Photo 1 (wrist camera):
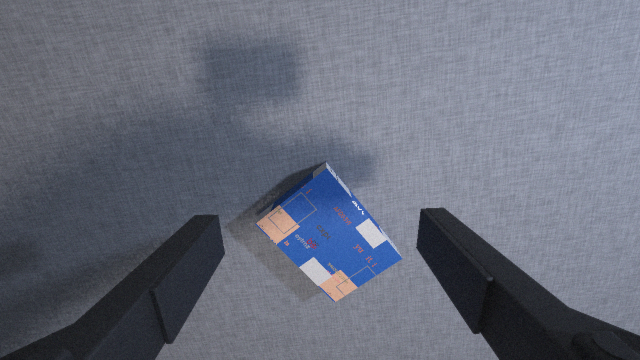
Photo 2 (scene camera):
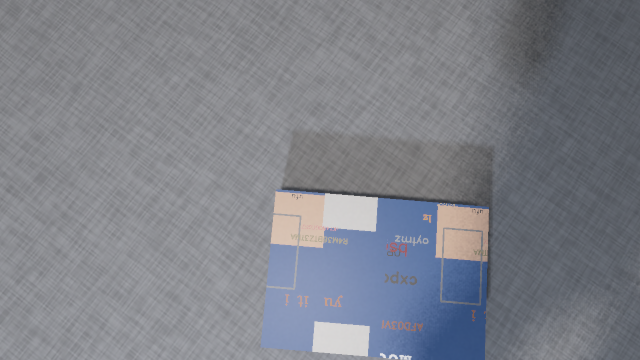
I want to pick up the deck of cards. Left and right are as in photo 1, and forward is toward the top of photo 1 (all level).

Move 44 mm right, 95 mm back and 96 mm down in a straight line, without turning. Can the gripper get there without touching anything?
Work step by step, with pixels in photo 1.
Path of the gripper's tip: (320, 231) to (367, 269)
Height above the table: 93 mm to -3 mm
After 110 mm, a finger hits the deck of cards at (311, 276).
Answer: No.
